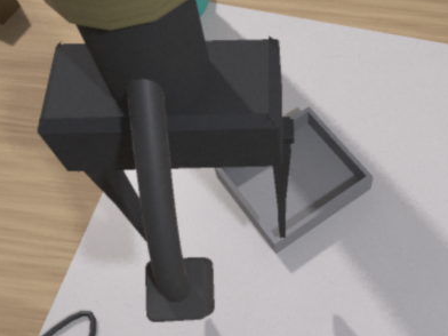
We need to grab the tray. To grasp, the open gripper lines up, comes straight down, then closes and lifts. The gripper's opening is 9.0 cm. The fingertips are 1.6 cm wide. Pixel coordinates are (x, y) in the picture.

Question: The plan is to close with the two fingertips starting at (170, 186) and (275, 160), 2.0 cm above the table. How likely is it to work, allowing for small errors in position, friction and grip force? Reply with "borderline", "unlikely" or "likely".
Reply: borderline
